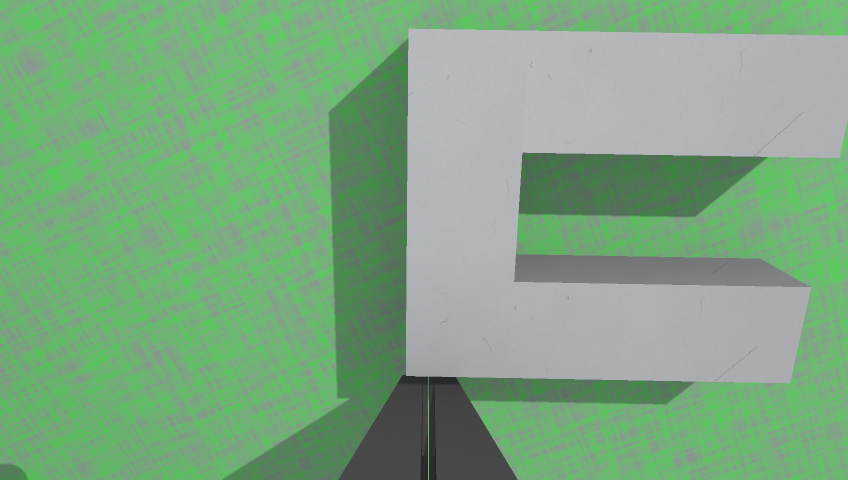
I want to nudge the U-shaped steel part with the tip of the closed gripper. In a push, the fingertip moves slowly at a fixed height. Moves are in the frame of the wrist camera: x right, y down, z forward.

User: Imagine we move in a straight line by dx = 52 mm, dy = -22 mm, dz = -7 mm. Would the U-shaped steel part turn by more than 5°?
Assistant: Yes
